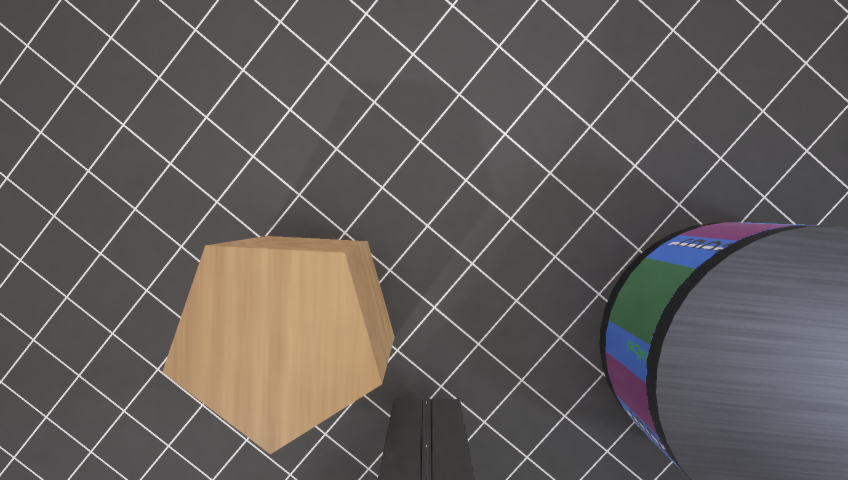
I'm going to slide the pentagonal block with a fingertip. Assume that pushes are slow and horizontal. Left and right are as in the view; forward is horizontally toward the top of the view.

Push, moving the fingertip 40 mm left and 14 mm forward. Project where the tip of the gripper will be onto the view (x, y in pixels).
[310, 375]

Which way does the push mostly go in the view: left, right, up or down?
left

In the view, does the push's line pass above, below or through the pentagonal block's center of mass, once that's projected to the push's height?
Below it

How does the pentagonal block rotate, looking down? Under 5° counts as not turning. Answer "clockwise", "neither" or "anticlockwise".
clockwise
